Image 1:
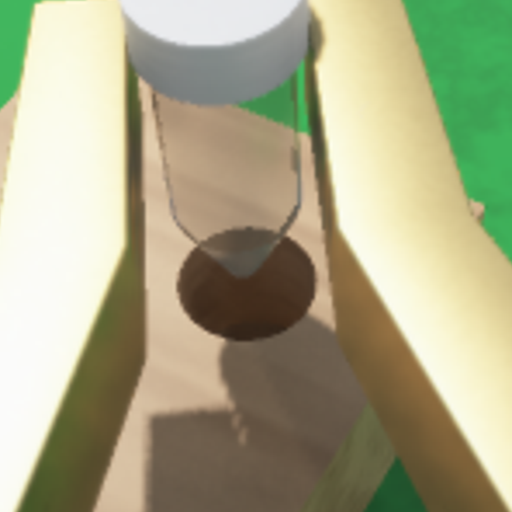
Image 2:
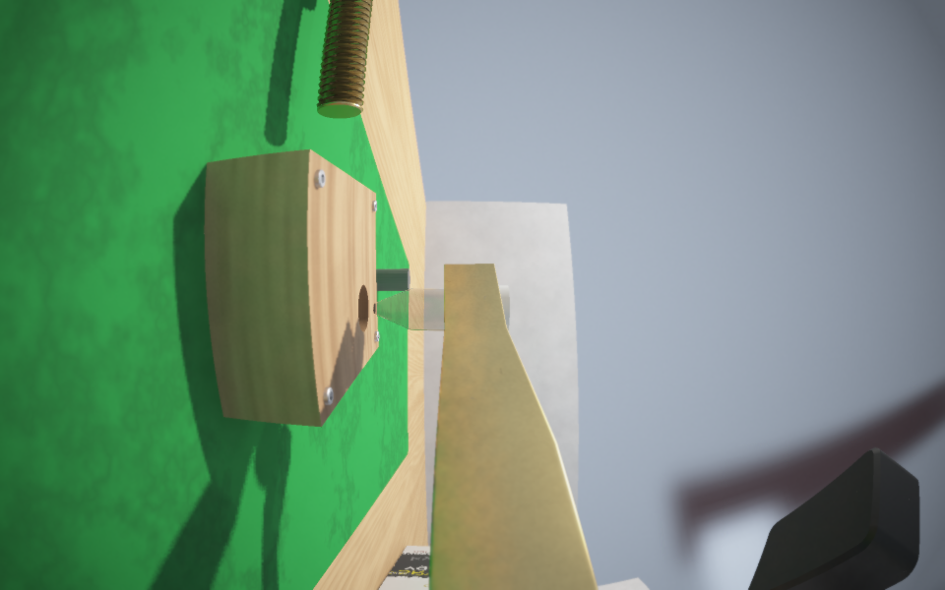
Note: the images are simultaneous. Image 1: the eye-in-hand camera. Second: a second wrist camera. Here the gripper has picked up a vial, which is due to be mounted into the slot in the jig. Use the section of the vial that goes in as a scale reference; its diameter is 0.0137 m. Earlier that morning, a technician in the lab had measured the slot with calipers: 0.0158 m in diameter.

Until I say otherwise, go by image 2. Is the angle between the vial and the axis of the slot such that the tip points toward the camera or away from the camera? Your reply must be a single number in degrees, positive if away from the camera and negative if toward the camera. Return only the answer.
+3

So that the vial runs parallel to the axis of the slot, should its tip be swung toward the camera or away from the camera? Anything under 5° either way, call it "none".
none

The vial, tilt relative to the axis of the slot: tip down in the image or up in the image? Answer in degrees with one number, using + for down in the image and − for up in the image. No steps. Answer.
-1
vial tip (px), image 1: x=243, y=264
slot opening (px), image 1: x=247, y=282
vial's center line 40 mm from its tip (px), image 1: x=215, y=6
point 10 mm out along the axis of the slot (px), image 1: x=242, y=227
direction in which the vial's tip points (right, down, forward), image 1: [0.07, 0.69, 0.72]
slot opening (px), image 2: x=363, y=308
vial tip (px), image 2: x=374, y=308
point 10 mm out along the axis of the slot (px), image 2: x=392, y=308
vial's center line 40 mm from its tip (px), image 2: x=495, y=310
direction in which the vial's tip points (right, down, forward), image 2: [-1.00, -0.02, 0.00]
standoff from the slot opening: 3.8 mm
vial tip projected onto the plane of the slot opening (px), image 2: x=363, y=308
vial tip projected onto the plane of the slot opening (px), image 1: x=244, y=284
